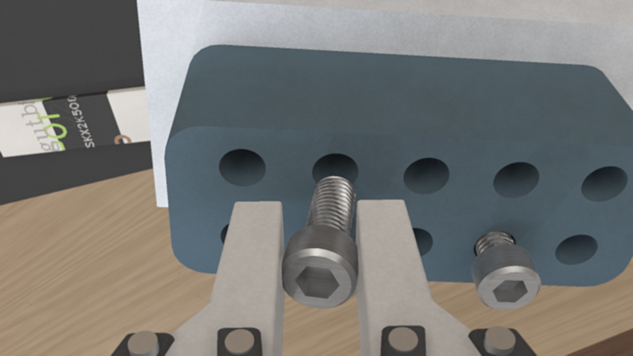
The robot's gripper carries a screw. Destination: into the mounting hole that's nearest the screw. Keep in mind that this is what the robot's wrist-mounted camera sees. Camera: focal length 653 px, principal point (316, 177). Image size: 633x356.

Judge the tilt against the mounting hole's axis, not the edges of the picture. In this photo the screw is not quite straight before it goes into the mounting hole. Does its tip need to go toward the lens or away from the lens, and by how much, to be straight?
Toward the lens, 6°

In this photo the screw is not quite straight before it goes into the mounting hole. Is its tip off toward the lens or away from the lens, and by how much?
Away from the lens, 6°

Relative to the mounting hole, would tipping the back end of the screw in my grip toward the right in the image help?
Yes

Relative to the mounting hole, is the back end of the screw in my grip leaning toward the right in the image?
No

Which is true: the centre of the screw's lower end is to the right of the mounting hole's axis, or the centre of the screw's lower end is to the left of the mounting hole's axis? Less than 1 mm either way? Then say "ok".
ok

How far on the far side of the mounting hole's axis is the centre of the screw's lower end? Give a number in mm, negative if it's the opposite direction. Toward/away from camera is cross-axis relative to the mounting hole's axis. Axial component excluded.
3.2
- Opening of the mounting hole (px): (335, 172)
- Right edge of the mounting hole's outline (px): (358, 170)
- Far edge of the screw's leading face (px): (336, 208)
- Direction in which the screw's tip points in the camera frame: [0.13, -0.53, 0.84]
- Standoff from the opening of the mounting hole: 3.7 mm
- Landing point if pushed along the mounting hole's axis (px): (334, 182)
